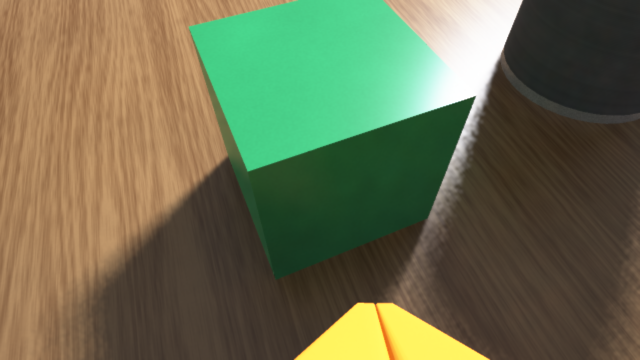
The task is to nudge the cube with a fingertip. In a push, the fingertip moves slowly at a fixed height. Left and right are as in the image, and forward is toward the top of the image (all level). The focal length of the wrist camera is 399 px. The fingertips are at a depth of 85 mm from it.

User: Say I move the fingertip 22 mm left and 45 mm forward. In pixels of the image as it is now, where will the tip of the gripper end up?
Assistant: (283, 168)

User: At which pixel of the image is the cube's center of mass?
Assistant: (321, 132)

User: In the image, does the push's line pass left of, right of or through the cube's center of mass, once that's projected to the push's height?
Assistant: Left of it

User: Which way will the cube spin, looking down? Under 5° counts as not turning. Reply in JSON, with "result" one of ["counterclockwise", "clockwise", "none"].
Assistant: {"result": "clockwise"}
